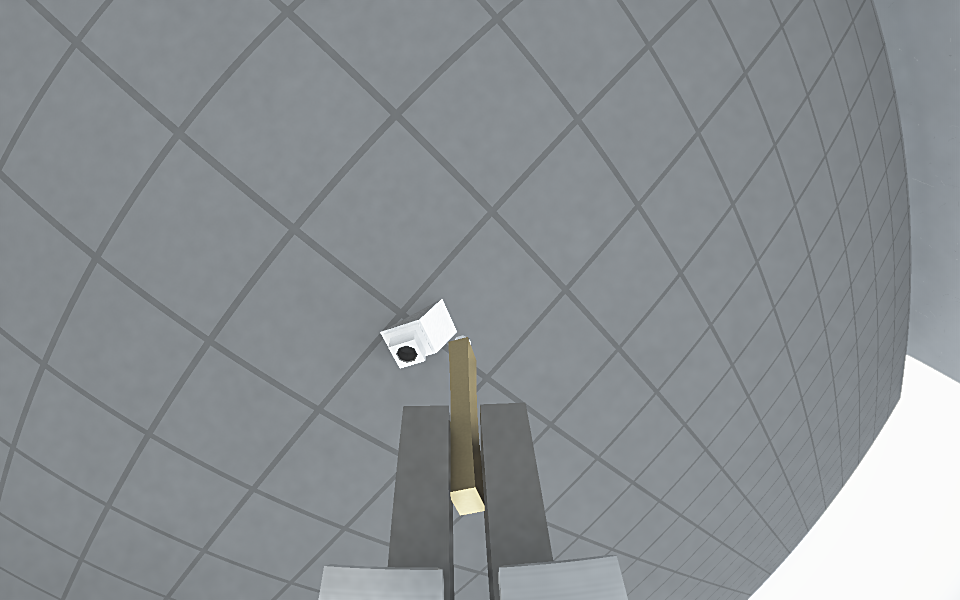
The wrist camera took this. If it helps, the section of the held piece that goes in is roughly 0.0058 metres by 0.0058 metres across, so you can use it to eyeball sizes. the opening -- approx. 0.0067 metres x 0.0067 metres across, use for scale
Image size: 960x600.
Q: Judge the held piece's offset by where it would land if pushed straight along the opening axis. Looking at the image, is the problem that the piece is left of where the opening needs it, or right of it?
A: It's right of it.

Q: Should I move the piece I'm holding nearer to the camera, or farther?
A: I should move it farther.

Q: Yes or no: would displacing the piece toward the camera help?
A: No

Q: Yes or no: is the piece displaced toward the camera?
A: Yes
